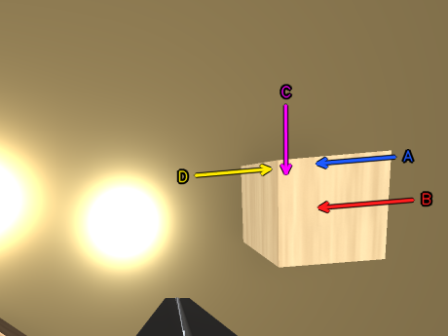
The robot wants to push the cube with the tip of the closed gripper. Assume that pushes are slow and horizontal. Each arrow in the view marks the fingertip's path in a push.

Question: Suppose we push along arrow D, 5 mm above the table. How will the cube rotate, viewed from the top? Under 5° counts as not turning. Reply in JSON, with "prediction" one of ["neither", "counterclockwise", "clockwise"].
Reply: {"prediction": "clockwise"}
